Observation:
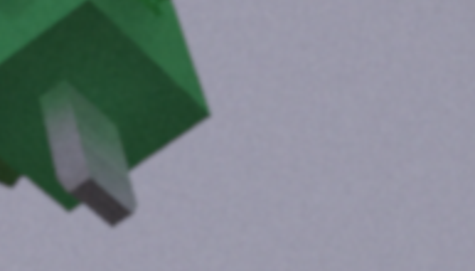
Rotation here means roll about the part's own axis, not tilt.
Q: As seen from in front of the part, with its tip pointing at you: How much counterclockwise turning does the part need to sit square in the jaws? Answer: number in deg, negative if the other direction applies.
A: 17.1
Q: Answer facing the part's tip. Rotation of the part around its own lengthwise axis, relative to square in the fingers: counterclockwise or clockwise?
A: clockwise
